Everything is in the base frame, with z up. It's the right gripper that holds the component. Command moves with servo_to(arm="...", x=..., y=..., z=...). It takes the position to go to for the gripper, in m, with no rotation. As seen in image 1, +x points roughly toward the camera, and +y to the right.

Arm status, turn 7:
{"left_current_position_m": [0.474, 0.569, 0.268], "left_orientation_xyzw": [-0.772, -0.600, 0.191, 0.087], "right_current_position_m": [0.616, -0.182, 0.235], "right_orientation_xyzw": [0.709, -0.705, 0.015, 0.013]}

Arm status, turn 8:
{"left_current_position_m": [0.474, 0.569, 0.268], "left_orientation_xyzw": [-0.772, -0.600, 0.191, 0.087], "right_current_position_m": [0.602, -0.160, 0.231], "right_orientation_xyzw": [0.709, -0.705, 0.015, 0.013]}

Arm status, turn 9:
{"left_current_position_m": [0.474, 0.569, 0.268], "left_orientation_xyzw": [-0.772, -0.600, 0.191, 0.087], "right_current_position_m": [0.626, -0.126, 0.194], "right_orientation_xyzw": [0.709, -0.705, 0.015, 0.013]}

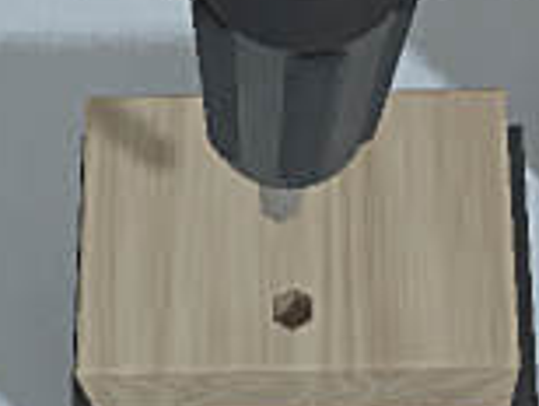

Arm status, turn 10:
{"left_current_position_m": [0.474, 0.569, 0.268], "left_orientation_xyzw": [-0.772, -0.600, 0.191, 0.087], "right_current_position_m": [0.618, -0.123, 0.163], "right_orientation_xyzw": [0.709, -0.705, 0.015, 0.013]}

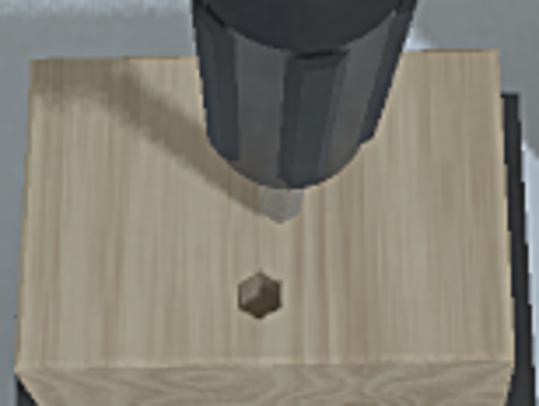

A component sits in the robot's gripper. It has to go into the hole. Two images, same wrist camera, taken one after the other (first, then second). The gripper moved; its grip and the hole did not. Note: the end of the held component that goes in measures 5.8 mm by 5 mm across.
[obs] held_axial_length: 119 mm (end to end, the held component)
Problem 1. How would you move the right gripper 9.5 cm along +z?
servo_to(arm="right", x=0.618, y=-0.123, z=0.258)
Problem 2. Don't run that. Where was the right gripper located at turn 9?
[0.626, -0.126, 0.194]
